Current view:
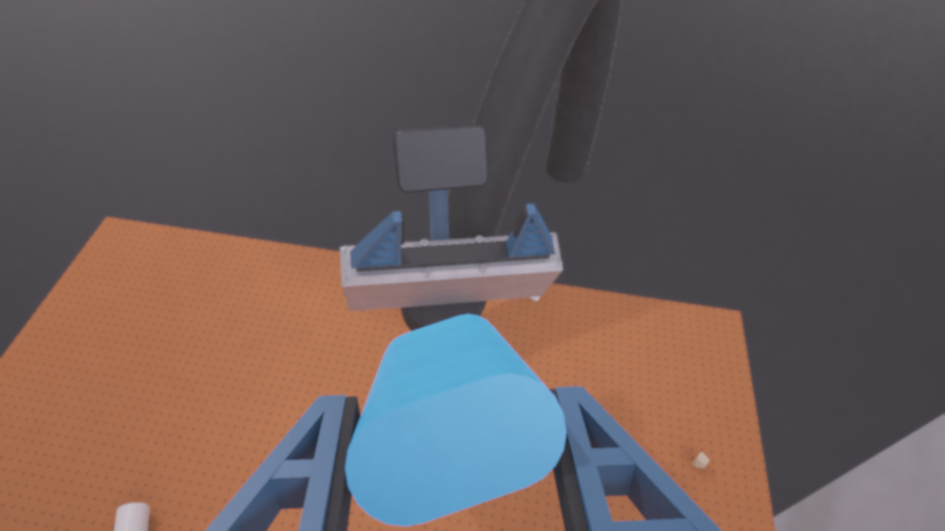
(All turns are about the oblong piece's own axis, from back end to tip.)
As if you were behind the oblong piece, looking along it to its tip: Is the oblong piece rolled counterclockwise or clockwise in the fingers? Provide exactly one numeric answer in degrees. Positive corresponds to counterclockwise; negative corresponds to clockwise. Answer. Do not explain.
16
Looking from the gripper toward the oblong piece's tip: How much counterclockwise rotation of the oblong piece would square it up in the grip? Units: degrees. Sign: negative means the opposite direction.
-16
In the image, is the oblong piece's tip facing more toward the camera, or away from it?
Away
